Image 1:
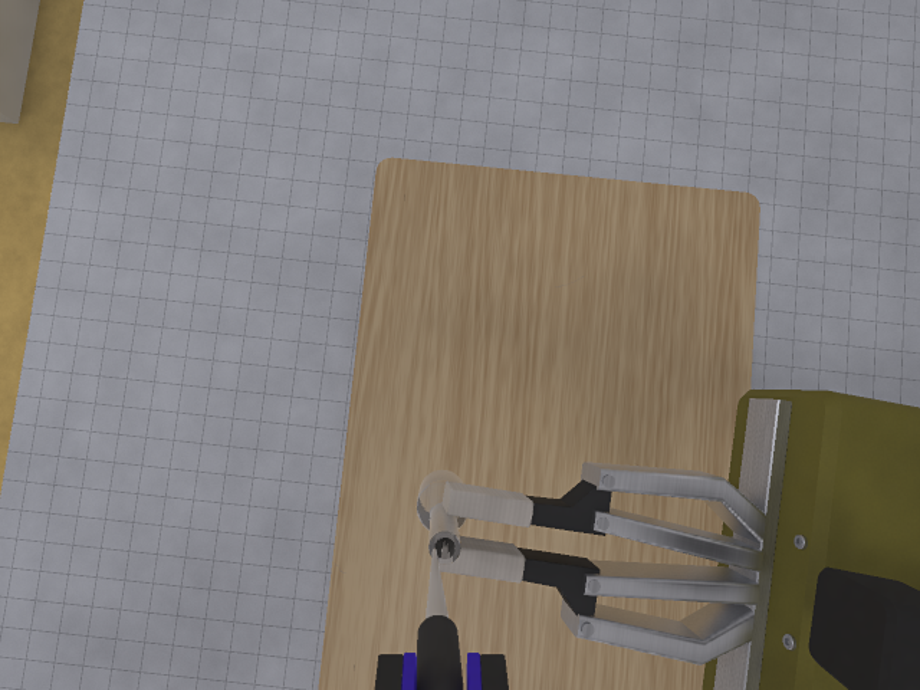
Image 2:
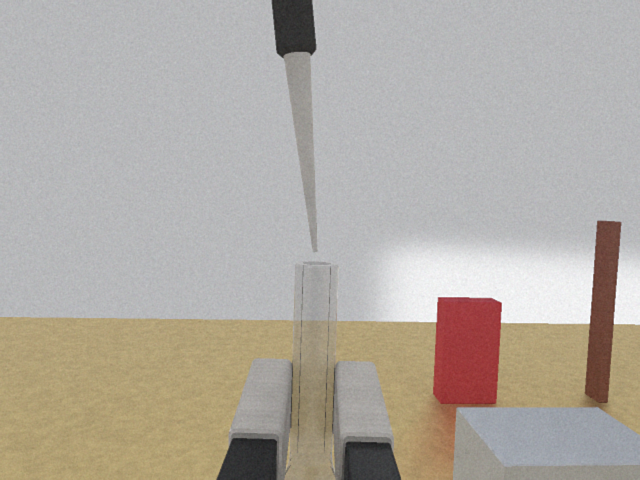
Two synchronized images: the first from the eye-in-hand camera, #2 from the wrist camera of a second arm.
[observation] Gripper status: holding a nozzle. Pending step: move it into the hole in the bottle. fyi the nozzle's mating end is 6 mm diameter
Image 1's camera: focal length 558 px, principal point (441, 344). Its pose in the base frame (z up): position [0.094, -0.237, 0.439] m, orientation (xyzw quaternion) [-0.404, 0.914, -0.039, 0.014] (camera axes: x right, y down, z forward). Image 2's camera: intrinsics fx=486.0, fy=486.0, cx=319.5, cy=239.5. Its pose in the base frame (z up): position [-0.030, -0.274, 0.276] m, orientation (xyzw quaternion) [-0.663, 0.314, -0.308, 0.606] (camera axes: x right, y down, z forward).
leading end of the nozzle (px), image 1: (434, 550)
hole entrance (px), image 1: (444, 548)
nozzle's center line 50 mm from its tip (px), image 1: (438, 646)
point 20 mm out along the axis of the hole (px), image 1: (445, 568)
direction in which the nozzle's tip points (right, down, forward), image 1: [-0.03, -0.04, 1.00]
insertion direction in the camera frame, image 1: [-0.01, 0.09, 1.00]
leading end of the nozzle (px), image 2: (315, 251)
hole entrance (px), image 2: (317, 263)
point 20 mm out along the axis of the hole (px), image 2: (319, 175)
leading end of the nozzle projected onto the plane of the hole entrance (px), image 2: (314, 261)
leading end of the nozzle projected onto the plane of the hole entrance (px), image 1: (434, 548)
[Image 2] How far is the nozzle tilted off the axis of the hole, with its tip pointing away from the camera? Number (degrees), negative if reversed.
3
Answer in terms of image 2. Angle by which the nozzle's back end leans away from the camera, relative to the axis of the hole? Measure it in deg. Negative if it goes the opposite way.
-3
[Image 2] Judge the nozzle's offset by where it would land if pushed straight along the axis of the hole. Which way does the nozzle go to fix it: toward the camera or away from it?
Toward the camera, 3 mm.
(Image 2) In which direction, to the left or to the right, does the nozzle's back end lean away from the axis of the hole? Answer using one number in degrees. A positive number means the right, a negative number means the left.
-7
